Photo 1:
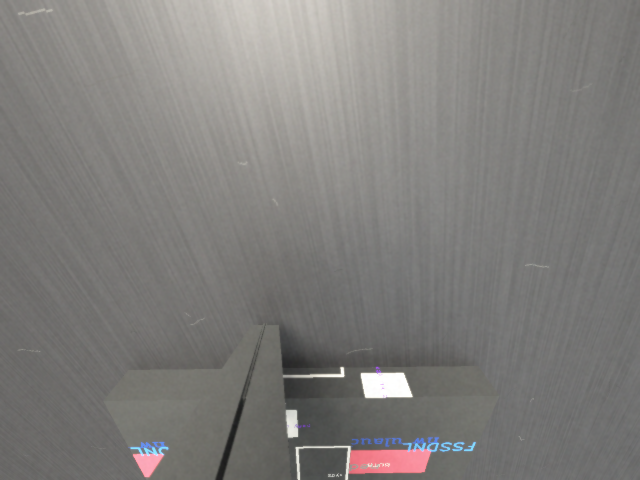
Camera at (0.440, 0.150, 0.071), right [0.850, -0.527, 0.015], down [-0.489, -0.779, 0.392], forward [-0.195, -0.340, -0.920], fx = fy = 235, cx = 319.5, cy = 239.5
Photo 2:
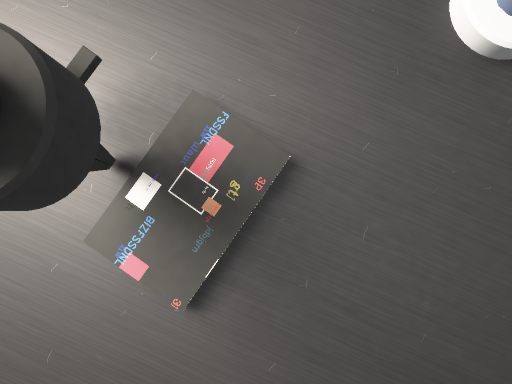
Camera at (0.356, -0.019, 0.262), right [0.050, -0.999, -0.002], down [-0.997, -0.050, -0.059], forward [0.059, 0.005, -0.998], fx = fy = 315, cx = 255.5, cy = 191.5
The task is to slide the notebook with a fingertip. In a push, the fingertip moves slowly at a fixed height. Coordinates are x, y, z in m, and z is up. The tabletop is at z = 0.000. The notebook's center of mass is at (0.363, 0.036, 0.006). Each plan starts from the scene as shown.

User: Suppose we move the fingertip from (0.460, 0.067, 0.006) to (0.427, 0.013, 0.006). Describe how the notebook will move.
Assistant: It slides, and turns clockwise by about 20° (seen from above).

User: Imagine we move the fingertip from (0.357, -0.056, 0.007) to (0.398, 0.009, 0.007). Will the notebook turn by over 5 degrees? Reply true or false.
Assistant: true

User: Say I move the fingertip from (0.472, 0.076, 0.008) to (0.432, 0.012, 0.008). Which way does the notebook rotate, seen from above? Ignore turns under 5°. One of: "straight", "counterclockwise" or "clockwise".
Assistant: clockwise
